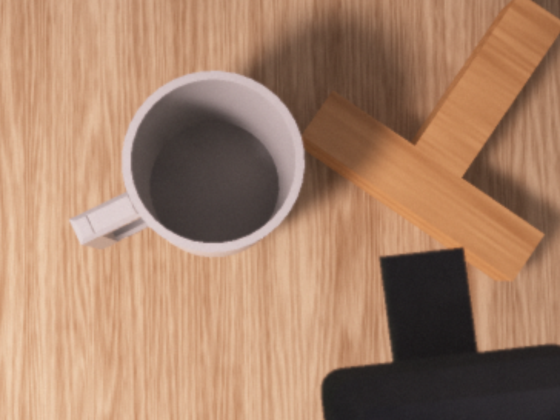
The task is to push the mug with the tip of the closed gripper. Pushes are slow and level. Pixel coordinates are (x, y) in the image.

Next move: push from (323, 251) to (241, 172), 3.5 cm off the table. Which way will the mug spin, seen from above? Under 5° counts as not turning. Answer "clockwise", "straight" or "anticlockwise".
anticlockwise
